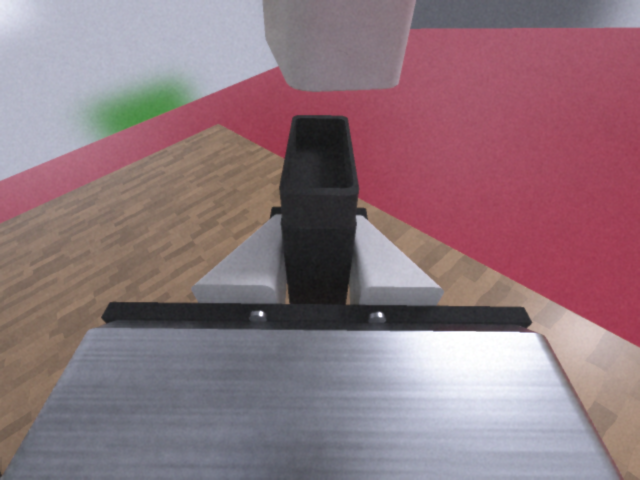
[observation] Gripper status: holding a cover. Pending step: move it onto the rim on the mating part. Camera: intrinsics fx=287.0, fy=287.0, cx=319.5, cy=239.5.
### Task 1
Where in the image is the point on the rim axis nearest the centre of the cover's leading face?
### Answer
[320, 66]
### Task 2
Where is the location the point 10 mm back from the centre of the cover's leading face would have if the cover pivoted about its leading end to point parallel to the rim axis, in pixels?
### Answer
[320, 16]
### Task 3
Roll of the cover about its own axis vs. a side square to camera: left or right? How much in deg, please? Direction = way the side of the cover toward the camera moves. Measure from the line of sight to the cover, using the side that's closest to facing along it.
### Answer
right, 14°
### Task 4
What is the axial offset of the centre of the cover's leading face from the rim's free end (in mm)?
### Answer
24 mm
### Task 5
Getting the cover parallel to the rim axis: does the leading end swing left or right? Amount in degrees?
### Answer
right, 1°
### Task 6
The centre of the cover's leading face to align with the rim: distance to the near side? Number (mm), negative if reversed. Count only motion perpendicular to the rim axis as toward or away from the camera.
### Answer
10
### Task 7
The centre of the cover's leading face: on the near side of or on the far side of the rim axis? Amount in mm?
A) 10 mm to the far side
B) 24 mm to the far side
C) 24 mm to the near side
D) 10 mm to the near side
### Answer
A
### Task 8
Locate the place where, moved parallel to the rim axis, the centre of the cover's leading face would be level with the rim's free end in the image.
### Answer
[319, 133]
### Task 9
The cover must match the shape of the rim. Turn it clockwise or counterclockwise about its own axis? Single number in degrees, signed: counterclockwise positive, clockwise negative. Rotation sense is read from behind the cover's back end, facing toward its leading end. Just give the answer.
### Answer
-14
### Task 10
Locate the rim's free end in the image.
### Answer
[319, 146]
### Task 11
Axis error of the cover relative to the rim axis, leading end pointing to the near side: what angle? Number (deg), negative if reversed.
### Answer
0
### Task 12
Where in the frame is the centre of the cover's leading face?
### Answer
[320, 57]
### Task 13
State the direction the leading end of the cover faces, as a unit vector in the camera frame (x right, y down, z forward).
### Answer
[-0.04, 0.71, 0.70]
